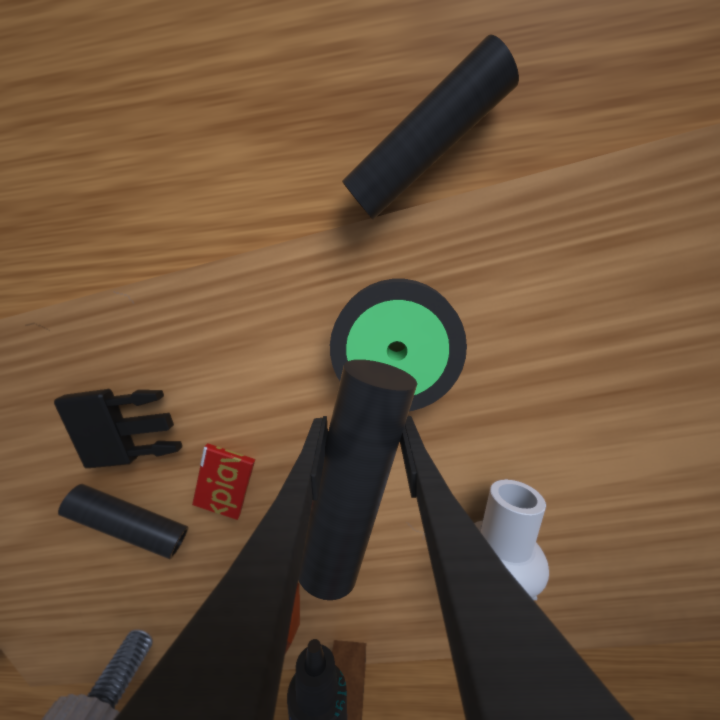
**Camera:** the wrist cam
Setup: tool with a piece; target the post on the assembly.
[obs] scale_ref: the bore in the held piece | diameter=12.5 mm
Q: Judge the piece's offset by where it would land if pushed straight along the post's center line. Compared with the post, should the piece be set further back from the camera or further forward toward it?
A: Further forward
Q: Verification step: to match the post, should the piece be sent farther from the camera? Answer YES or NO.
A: NO
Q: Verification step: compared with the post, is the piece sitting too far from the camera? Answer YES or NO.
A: YES
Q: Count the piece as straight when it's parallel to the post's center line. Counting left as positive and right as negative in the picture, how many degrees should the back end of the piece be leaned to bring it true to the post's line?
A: 13°
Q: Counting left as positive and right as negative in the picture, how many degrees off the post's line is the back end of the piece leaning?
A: -13°
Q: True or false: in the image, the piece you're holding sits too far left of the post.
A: False
